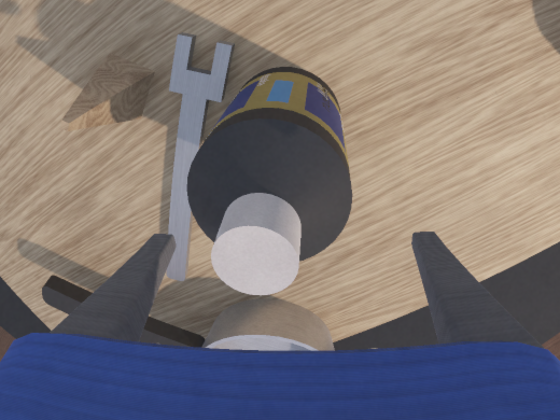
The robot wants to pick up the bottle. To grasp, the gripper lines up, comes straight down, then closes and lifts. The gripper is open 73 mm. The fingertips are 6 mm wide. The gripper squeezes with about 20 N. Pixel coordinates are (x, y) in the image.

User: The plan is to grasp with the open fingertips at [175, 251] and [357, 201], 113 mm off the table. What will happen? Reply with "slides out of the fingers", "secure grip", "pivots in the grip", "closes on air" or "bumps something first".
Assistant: secure grip
